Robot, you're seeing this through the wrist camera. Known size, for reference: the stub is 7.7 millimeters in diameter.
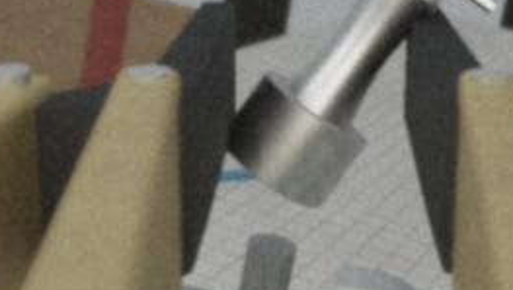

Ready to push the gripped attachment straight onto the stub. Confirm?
Not yet. Swing the gripped attachment's top 25° left and 6° closer to the camera, pivoting on its bottom. Shift the gripped attachment 2.4 mm right and 3.6 mm closer to the camera. Then push it straight on.
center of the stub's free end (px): (272, 243)
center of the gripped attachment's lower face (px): (270, 171)
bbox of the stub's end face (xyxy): [248, 233, 296, 254]
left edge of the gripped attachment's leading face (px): (219, 135)
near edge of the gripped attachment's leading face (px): (269, 188)
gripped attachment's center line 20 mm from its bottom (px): (345, 68)
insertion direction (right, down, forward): [-0.20, 0.96, 0.20]
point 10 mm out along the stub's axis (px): (283, 184)
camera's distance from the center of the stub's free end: 16.0 cm
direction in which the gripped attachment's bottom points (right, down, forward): [-0.59, 0.81, 0.04]
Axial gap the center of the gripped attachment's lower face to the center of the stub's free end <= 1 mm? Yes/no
no
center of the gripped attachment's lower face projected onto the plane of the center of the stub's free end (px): (259, 232)
